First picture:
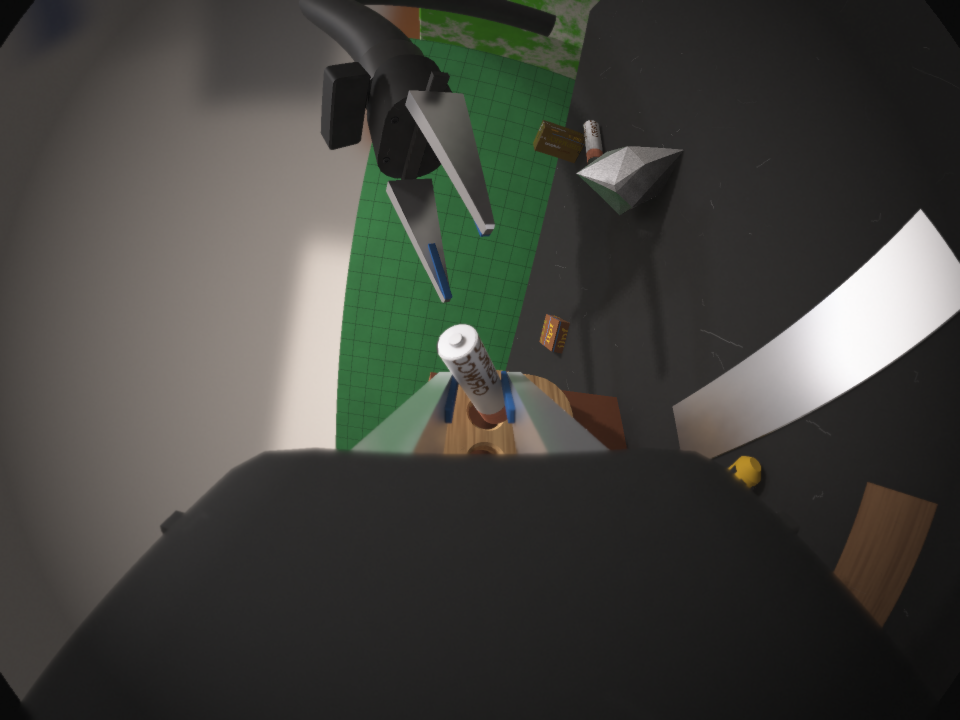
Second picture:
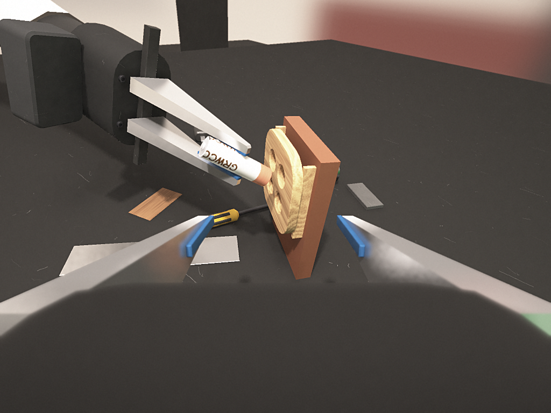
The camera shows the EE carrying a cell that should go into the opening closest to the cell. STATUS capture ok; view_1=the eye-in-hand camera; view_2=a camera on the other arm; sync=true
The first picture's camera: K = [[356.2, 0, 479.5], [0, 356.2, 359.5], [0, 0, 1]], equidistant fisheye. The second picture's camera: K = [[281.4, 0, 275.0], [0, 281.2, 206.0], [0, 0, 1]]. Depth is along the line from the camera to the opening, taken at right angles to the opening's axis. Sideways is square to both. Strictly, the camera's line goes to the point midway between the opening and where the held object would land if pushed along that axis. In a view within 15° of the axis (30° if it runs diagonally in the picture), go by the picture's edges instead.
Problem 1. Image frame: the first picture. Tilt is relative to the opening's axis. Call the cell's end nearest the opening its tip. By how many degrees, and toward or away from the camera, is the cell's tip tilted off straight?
17 degrees, away from the camera.
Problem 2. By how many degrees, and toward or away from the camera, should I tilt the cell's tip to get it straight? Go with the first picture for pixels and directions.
17 degrees, toward the camera.
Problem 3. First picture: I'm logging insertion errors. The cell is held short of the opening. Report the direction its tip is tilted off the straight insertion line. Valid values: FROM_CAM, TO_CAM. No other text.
FROM_CAM
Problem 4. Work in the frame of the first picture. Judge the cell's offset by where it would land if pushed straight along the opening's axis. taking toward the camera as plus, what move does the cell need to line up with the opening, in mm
-2 mm
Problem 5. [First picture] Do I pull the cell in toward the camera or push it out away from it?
Push it out away from the camera, 2 mm.
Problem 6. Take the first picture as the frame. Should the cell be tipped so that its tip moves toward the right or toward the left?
Its tip should move toward the left.
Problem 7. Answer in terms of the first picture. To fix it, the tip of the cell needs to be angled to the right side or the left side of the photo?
It needs to be angled to the left side.
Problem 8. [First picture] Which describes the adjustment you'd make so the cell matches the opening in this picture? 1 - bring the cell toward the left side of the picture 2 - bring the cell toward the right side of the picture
1
